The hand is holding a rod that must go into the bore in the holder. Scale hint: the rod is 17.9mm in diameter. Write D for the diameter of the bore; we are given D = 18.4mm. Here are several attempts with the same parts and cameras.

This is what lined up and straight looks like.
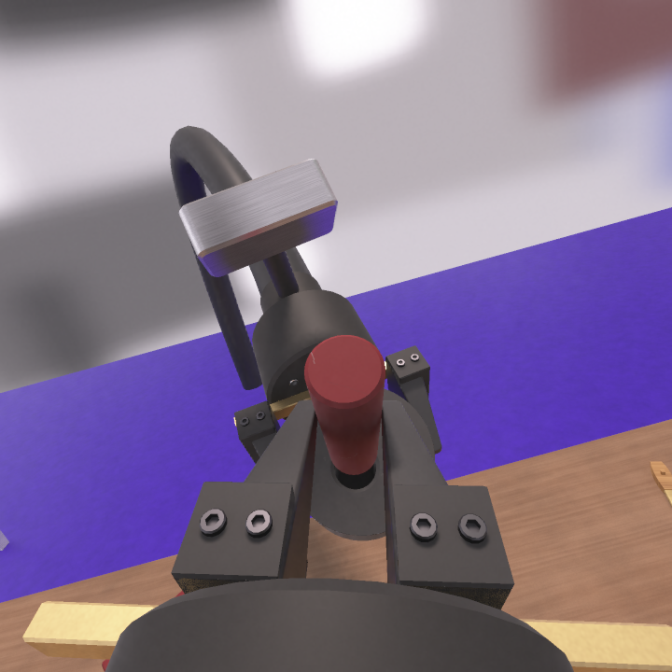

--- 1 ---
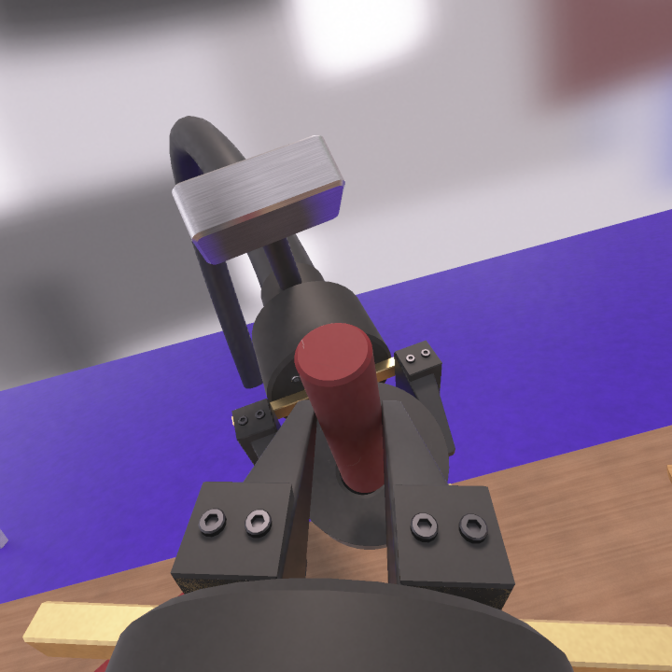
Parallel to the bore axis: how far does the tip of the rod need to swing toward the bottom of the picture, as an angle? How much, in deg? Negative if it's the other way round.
-9
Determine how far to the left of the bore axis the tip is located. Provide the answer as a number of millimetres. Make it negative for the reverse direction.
-1.2
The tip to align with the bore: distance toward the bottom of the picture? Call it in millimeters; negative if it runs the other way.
-2.6

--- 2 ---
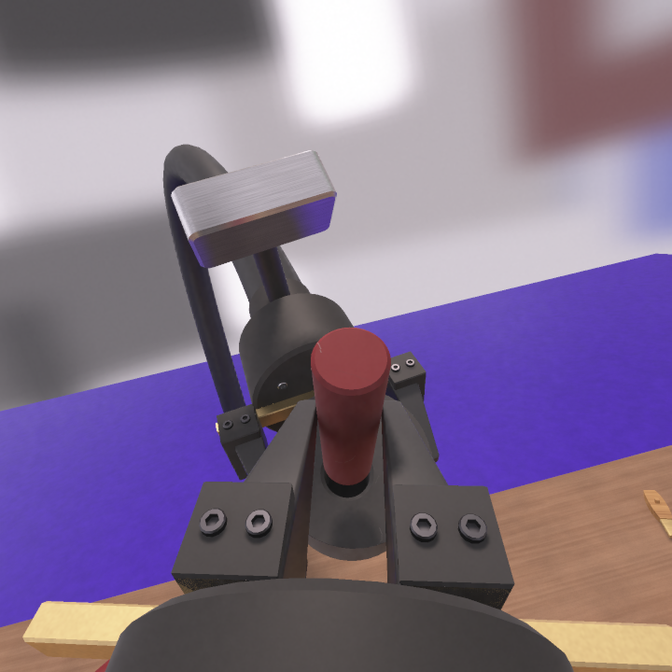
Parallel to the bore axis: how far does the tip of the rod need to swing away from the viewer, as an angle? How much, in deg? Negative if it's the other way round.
0
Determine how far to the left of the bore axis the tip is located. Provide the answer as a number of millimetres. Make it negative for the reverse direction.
0.0
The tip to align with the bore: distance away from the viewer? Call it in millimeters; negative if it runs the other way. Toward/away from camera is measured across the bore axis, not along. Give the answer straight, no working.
0.0

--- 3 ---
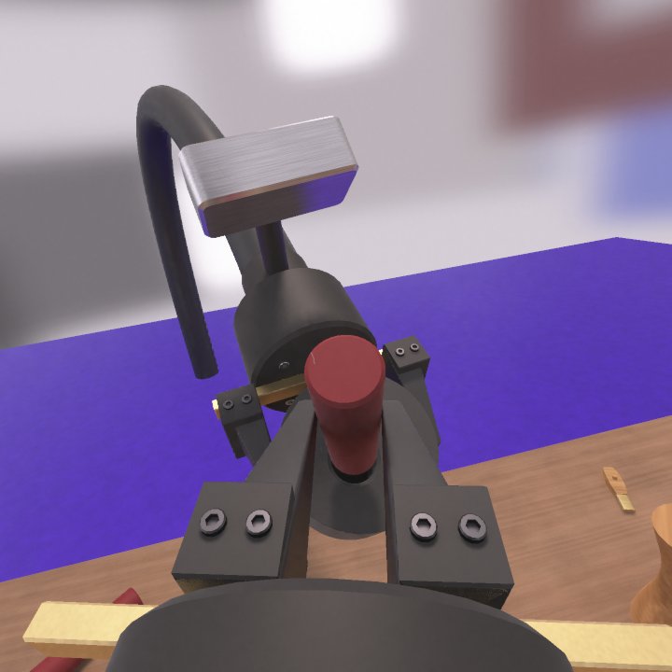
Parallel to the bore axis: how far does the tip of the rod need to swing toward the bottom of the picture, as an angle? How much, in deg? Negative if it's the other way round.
0
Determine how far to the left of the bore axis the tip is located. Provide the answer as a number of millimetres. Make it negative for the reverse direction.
+1.7
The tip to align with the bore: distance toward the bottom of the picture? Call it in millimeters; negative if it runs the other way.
+0.5

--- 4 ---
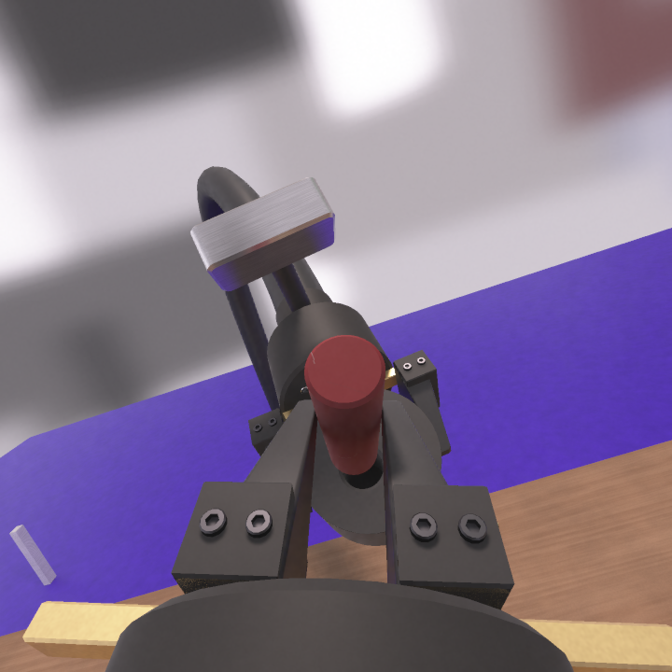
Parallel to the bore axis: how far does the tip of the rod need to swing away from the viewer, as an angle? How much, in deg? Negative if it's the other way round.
-6
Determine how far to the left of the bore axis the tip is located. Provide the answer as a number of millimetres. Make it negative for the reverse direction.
+1.1
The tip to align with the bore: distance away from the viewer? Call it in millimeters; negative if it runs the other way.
+2.6

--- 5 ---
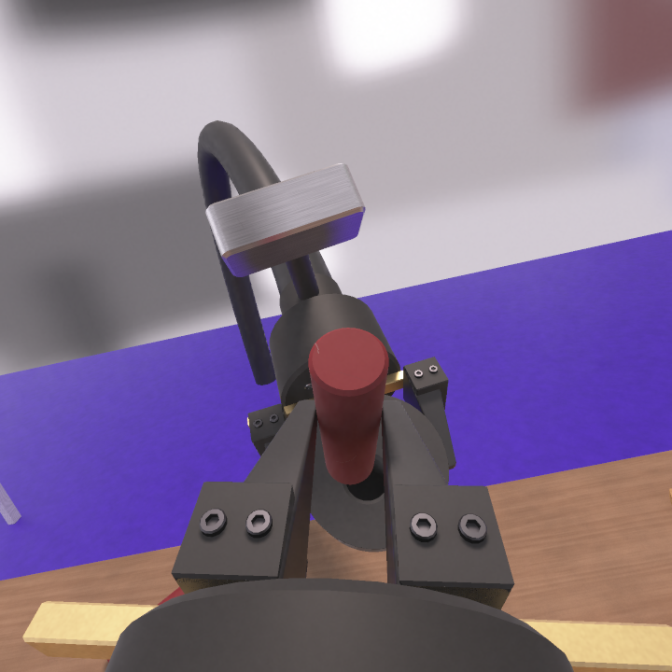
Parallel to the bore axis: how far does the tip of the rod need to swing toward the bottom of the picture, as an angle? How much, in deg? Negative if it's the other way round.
-5
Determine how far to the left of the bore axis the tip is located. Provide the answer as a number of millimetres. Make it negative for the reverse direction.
+6.3
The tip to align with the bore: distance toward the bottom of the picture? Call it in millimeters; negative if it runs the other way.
+0.9

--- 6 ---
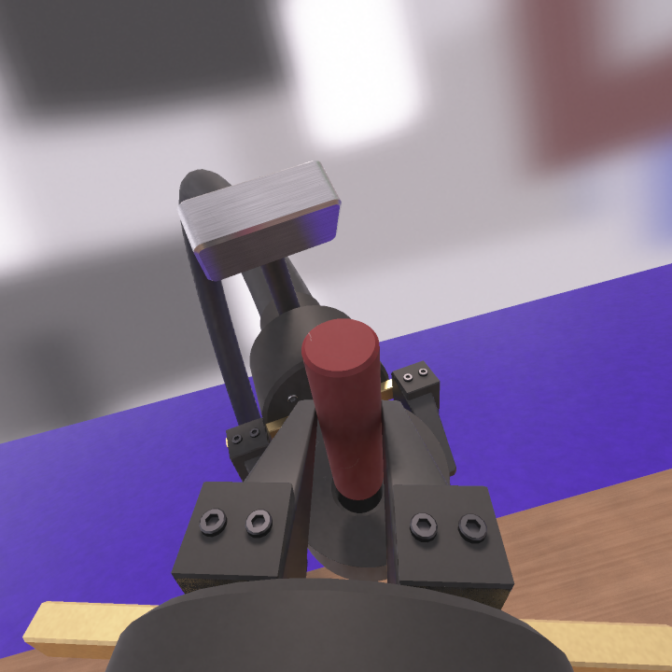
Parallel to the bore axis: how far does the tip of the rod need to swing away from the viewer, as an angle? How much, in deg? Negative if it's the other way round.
+5
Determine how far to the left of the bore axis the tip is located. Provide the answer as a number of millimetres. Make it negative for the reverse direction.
0.0
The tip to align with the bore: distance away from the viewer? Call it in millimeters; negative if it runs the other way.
-0.1

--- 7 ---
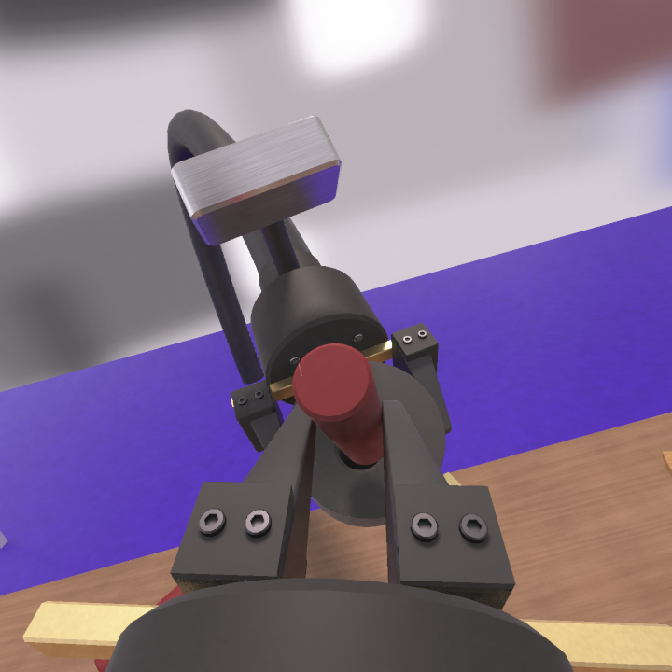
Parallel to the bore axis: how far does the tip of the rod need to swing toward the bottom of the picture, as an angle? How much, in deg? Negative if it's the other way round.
+5
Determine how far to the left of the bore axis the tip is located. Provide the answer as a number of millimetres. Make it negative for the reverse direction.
-2.2
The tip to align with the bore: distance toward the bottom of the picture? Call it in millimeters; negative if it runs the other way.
-1.2
